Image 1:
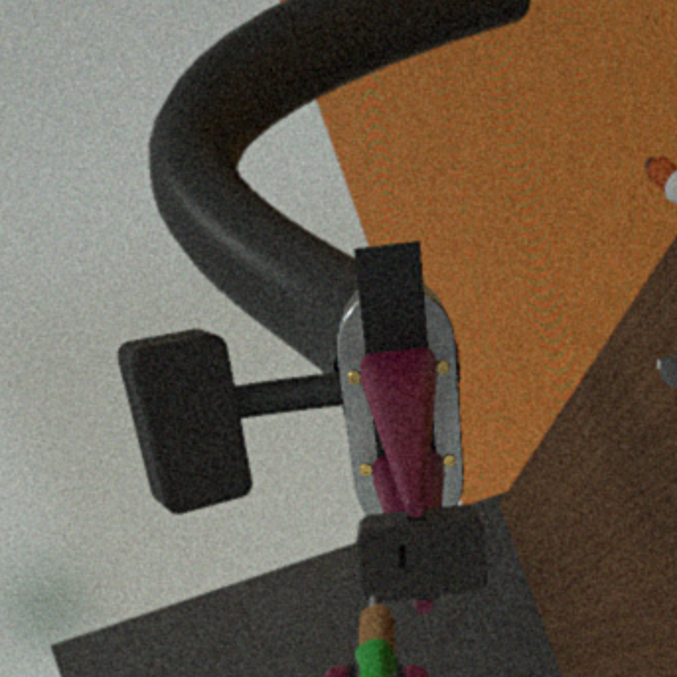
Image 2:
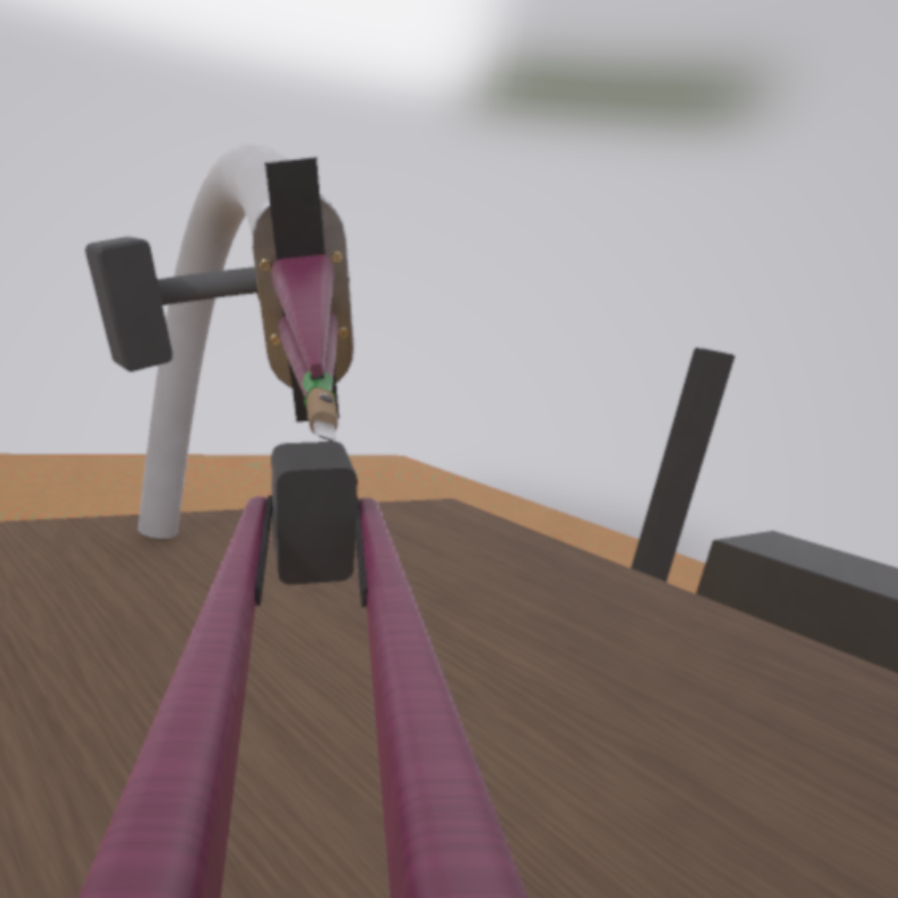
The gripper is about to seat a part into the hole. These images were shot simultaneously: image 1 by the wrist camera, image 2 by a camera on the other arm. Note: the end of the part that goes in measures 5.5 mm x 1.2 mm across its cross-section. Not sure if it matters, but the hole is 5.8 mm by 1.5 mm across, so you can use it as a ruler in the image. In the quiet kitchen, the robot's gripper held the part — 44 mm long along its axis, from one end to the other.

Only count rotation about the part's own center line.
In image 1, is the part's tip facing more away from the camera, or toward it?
Away
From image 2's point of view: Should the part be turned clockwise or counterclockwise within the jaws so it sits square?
Counterclockwise
